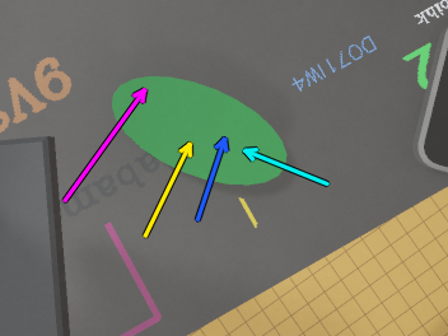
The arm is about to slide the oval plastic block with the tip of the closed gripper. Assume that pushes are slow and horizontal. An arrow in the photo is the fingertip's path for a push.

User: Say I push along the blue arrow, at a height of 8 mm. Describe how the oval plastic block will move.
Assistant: It slides, and turns counterclockwise by about 30° (seen from above).
